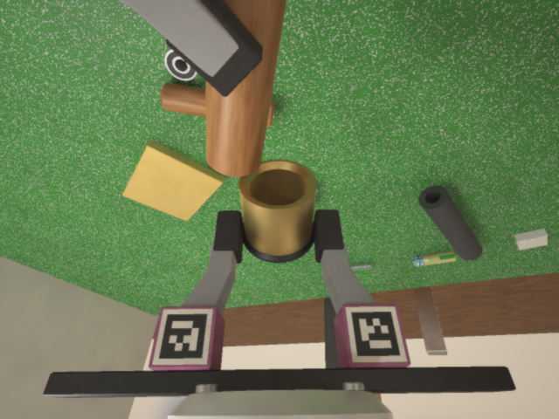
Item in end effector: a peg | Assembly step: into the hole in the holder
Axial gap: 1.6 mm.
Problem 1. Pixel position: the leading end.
[233, 163]
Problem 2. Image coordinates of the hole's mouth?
[277, 181]
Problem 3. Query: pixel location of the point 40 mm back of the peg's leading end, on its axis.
[243, 42]
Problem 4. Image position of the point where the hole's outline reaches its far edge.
[275, 164]
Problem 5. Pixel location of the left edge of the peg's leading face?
[212, 161]
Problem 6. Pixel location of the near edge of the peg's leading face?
[233, 176]
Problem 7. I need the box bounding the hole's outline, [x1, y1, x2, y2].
[249, 164, 306, 201]
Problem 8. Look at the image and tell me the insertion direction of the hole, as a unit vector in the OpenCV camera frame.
[0.00, 0.71, 0.71]
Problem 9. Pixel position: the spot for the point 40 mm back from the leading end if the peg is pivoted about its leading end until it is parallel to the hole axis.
[216, 39]
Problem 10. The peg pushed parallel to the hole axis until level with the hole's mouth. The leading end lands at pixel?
[234, 166]
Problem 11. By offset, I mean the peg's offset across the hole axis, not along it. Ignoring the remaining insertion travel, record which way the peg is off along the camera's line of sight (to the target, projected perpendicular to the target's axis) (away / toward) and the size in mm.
Away, 10.3 mm
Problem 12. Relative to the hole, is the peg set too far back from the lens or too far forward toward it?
Too far back from the lens, 10.3 mm.
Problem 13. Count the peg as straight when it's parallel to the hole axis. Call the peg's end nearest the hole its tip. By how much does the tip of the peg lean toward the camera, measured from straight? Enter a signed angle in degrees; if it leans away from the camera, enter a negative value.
-2°
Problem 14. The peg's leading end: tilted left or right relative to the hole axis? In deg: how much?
left, 10 deg
